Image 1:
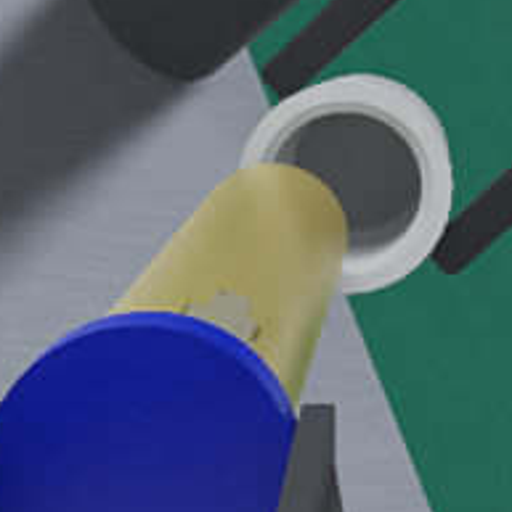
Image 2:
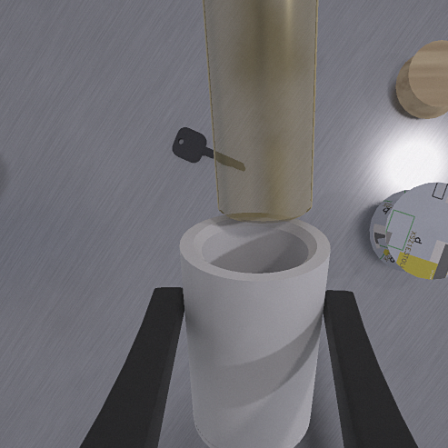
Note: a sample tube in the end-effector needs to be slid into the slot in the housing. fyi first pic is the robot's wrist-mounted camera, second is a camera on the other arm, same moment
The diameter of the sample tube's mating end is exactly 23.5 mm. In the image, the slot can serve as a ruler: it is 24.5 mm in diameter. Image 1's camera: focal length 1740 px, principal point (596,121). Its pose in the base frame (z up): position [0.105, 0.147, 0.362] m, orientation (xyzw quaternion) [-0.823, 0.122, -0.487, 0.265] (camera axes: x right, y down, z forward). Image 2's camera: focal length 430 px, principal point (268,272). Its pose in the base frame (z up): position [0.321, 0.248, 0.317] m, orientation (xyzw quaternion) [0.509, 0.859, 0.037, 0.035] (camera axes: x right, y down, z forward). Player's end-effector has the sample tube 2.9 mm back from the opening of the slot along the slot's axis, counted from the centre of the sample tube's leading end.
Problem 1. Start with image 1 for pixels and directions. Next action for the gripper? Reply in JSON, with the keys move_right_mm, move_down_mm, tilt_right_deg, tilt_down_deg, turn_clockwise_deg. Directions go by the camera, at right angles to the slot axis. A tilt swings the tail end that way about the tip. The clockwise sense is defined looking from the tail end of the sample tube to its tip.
{"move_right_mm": 11.2, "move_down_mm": -7.2, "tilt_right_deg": 1, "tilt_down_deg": -4, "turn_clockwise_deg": 0}
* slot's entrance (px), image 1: (345,188)
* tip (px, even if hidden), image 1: (272,235)
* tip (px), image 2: (265,208)
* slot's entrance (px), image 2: (255,241)
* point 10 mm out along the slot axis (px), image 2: (256,200)
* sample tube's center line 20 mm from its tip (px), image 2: (263,124)
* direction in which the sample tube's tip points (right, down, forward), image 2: [0.02, 0.89, 0.46]
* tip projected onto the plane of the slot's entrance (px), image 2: (264,218)
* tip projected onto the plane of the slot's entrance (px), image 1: (274,233)

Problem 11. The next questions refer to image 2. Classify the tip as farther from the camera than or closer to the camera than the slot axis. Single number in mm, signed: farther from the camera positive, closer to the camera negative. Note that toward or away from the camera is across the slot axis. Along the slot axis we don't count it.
13.1
